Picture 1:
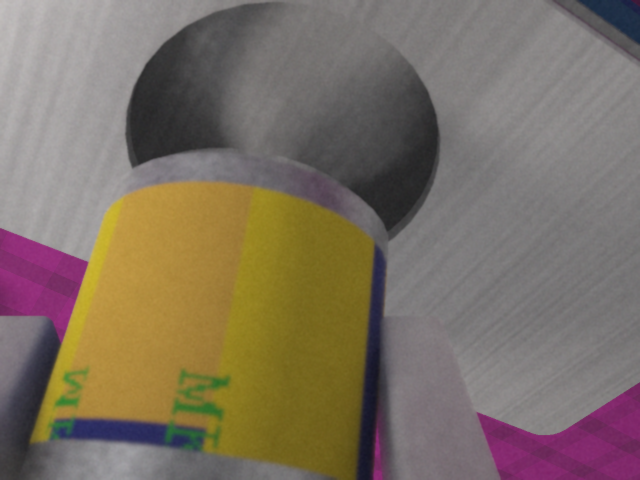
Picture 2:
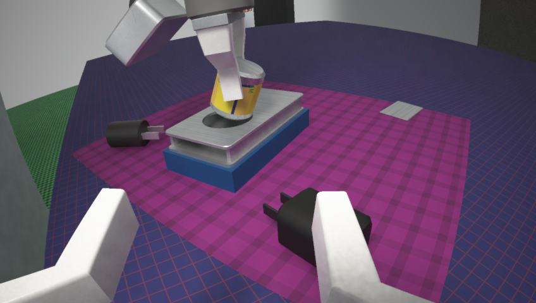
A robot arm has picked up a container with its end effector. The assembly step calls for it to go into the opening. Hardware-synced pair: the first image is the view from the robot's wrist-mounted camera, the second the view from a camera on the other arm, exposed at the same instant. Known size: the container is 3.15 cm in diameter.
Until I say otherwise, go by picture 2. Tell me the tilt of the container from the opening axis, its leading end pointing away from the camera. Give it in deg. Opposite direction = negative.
10
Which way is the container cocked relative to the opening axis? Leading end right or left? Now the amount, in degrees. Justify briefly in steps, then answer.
Leading end at x=230, y=109
30 mm back along its center line: x=241, y=72
If it were straight, that would be at x=226, y=69
The difference has a component of 15.0 px right
At about 1.48 px/mm, that's 15.0 / 1.48 = 10.1 mm
Its tail end leans asin(10.1 / 30) = 20° that way, so its leading end points left
Answer: 20 degrees left
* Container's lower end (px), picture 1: x=253, y=220
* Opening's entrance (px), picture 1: x=283, y=159
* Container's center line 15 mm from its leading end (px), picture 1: x=230, y=343
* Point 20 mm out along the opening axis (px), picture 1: x=269, y=274
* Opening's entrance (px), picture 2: x=227, y=117
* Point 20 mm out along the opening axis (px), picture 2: x=224, y=91
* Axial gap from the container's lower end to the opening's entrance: 7.2 mm
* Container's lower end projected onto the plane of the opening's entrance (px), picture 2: x=231, y=118
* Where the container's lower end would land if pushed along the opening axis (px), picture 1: x=259, y=184
